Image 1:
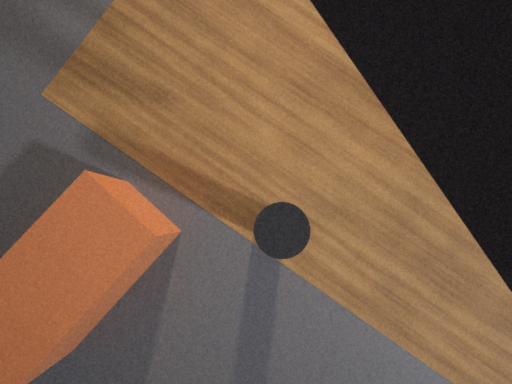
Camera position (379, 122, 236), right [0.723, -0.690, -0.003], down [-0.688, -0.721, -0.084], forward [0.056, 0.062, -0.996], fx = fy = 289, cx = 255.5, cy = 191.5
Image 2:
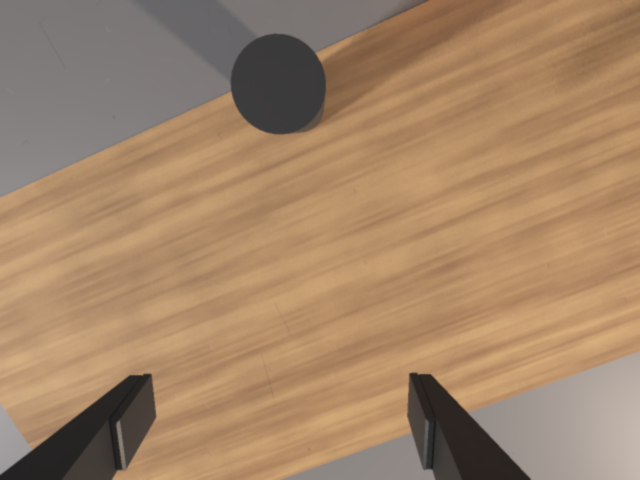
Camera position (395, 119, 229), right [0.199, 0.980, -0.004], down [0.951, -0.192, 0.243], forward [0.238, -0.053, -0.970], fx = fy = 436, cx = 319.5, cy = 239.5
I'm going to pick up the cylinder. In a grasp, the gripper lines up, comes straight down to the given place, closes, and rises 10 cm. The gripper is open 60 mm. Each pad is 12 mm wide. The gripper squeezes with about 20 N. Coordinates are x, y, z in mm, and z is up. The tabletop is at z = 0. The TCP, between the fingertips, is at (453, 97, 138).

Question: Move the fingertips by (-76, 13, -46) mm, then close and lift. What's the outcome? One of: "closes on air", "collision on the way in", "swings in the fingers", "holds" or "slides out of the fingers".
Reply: holds

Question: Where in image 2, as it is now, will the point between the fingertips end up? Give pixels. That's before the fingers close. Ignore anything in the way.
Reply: (280, 75)

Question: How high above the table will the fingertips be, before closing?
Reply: 92 mm
